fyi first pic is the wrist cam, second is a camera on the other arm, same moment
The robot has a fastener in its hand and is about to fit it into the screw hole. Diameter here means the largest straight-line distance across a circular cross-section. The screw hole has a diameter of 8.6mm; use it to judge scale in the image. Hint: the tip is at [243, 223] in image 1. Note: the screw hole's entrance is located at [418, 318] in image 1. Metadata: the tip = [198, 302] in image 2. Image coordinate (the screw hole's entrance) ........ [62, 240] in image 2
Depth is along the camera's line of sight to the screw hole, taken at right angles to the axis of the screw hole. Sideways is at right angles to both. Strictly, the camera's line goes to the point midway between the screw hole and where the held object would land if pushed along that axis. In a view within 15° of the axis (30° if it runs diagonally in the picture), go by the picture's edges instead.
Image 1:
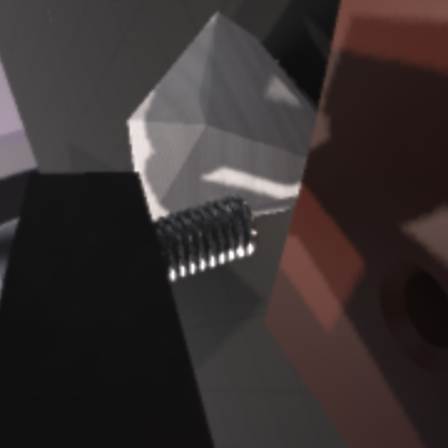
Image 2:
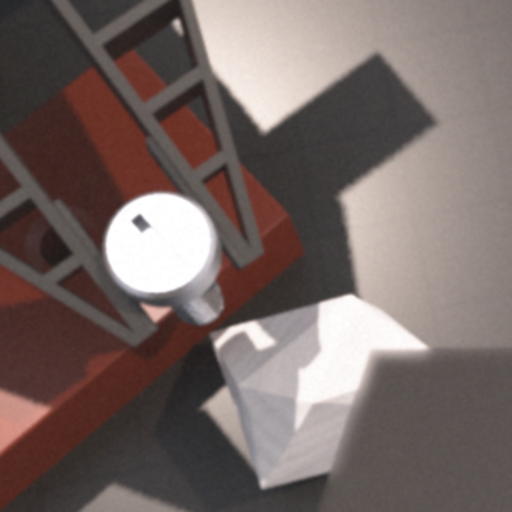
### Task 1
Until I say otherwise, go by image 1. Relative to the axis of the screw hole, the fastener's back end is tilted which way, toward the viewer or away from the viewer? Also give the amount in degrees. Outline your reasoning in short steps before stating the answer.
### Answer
If it were straight, the fastener would be seen about 65° from end-on
It's seen about 68° from end-on
Its back end leans 68 - 65 = 3° away from the viewer, so its tip points toward the viewer
Final answer: Away, 3 degrees
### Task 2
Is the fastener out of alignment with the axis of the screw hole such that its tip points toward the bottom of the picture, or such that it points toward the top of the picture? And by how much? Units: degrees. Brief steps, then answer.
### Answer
Tip at [243, 223]
10 mm back along its center line: [169, 247]
If it were straight, that would be at [171, 251]
The difference has a component of 4.7 px toward the top of the picture
At about 8.29 px/mm, that's 4.7 / 8.29 = 0.6 mm
Its back end leans asin(0.6 / 10) = 3° that way, so its tip points toward the bottom of the picture
Final answer: Down, 3 degrees
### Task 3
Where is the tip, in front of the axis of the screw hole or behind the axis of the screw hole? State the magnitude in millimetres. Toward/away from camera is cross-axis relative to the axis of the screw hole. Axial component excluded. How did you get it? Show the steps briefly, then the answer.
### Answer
Image 1: tip at [243, 223], screw hole at [418, 318]
Image 2: tip at [198, 302], screw hole at [62, 240]
Let g be the gap along the axis, d the offset away from image 1's camera, and s the offset downward in image 1
s ≈ -17.9 mm
In image 1 it looks 13.3 mm out along the axis: 0.83 g + 0.55 d + 0.08 s = 13.3
In image 2 it looks 9.2 mm across the axis (right is positive): 0.88 d + 0.48 s = 9.2
Solving: g = 4.4 mm, d = 20.2 mm
Final answer: Behind, 20.2 mm
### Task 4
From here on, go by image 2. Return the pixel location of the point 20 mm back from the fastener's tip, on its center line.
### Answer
[174, 266]
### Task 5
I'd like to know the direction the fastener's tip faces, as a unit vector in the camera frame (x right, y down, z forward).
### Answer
[-0.03, 0.27, 0.96]
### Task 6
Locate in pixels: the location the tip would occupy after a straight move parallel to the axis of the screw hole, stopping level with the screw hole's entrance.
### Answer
[204, 310]
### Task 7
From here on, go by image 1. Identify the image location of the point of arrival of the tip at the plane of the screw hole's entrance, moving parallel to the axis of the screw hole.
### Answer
[271, 212]
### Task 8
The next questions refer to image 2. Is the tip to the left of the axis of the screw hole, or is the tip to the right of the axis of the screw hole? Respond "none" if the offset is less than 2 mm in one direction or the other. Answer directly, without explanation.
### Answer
Right
